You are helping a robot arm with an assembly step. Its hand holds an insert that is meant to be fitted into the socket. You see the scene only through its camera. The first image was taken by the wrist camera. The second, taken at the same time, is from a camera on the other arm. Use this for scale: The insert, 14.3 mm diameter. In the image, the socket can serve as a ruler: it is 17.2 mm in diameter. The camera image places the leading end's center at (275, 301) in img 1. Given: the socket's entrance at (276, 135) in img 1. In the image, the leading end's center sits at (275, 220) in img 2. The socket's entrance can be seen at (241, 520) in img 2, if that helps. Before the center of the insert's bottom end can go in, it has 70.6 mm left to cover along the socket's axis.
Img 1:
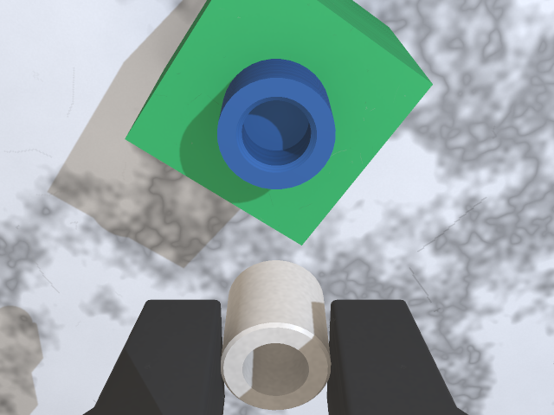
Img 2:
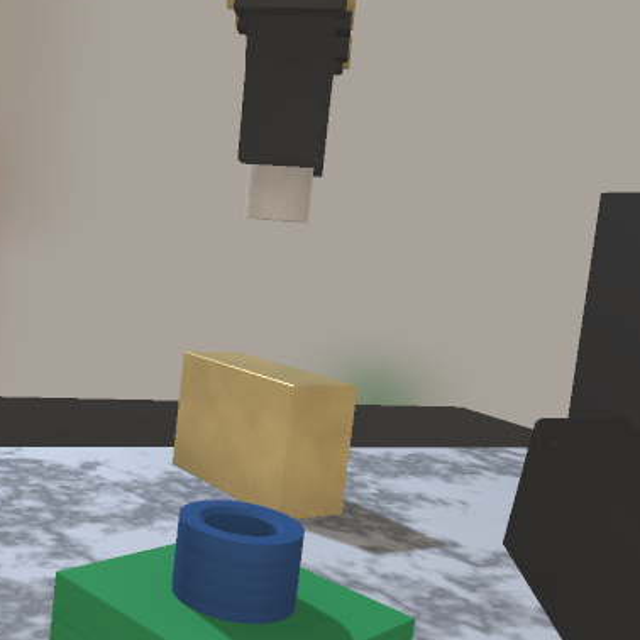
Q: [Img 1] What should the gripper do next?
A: It's lined up and straight, so slide it straight in.
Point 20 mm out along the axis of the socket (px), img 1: (276, 168)
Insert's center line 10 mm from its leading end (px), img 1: (275, 342)
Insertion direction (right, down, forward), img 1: [-0.01, -0.45, 0.89]
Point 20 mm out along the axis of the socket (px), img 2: (250, 437)
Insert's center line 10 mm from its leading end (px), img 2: (280, 175)
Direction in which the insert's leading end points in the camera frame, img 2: [-0.08, 0.99, 0.09]
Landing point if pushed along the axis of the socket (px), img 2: (241, 521)
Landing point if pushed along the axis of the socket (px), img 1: (274, 135)
